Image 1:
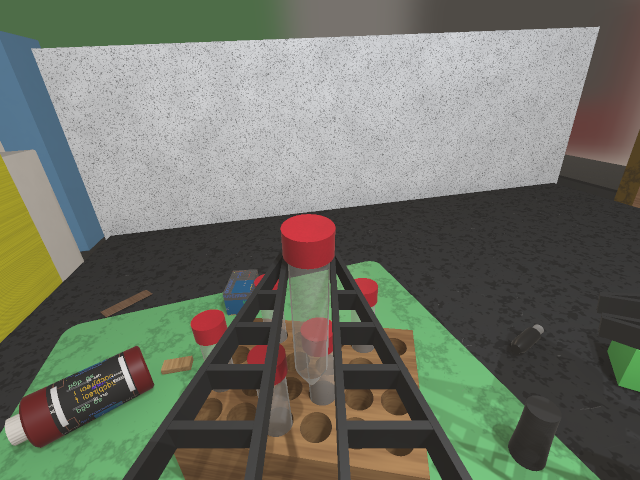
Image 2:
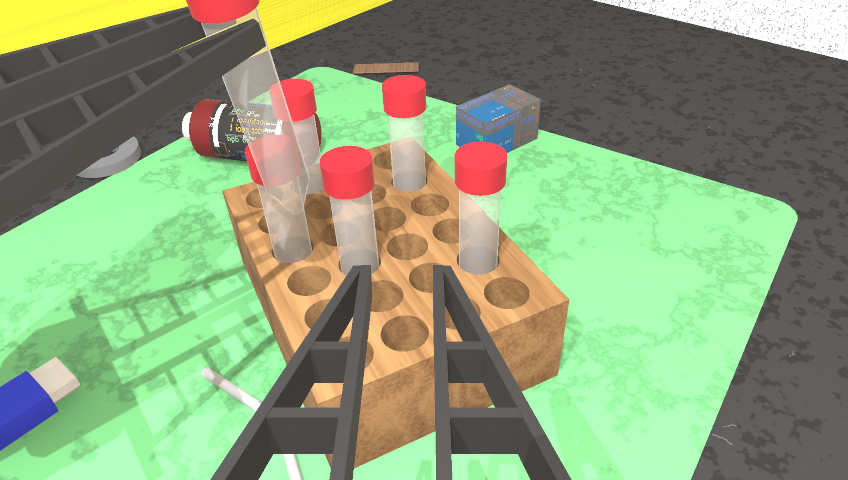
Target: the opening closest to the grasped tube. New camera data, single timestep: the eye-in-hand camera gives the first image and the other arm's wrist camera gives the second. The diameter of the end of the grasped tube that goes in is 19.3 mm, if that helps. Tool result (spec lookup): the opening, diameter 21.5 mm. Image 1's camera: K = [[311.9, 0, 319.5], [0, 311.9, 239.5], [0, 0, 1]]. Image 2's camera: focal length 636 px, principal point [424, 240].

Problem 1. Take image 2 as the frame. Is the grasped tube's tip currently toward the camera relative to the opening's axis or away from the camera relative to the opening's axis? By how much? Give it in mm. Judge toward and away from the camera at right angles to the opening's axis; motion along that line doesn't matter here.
0 mm
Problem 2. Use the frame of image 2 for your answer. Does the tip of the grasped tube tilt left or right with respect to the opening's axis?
Right
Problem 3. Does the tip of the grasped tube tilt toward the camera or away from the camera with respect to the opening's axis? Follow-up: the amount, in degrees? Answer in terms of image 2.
Away, 6°
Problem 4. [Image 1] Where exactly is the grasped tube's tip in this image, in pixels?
[311, 381]
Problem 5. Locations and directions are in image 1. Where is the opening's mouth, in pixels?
[315, 426]
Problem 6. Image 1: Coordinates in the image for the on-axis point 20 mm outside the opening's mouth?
[314, 406]
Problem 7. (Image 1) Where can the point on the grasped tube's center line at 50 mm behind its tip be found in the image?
[310, 325]
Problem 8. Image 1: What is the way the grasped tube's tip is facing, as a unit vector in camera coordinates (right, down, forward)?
[0.00, 0.84, 0.55]
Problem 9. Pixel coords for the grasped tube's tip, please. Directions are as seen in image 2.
[297, 211]
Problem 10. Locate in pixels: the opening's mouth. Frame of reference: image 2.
[309, 280]
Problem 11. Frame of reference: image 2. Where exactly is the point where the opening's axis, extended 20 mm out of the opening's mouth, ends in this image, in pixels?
[302, 249]
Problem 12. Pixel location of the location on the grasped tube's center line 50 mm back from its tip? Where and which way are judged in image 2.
[265, 119]
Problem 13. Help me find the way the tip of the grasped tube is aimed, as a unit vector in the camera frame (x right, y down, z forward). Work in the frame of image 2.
[0.10, 0.68, 0.73]
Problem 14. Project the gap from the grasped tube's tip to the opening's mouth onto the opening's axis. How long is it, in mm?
42 mm
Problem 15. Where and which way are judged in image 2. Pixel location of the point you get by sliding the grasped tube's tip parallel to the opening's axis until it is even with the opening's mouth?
[311, 279]
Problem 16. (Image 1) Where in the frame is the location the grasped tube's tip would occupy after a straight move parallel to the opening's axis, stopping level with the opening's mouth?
[316, 425]
